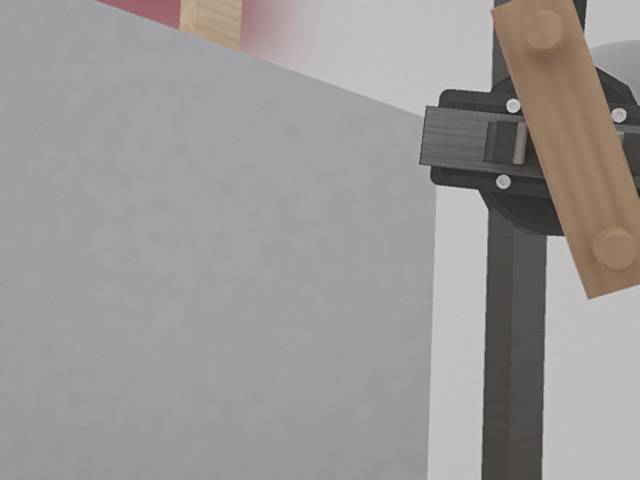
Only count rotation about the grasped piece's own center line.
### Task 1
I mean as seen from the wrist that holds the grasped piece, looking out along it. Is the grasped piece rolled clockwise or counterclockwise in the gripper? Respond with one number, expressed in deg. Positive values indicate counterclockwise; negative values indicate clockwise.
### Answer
-26
